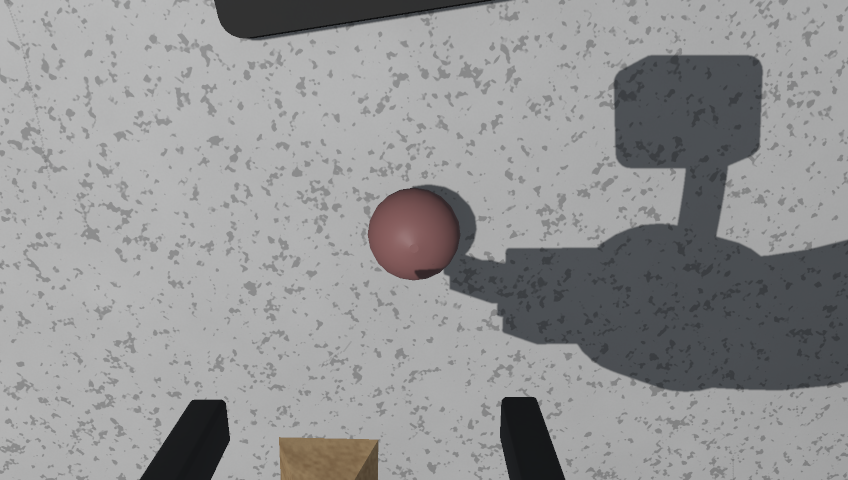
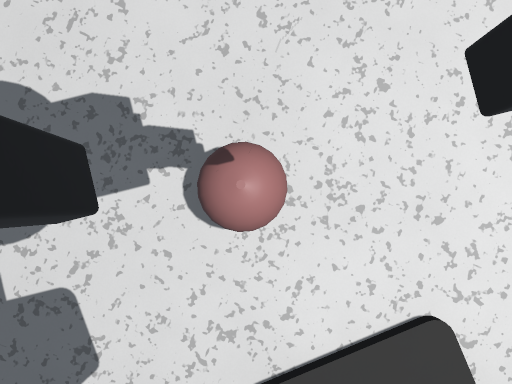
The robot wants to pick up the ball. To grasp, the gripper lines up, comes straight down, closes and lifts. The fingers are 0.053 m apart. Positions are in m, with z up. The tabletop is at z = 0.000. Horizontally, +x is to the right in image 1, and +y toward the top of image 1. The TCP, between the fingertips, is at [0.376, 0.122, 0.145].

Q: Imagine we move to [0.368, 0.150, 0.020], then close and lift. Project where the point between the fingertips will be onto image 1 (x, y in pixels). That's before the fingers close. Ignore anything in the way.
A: [367, 164]

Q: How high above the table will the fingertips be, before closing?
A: 0.020 m

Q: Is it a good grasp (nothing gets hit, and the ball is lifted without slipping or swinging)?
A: No

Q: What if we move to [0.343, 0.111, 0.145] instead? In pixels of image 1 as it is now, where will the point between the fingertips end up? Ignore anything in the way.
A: [202, 468]

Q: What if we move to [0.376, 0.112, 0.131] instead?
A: [371, 421]

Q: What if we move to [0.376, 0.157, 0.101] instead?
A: [373, 193]
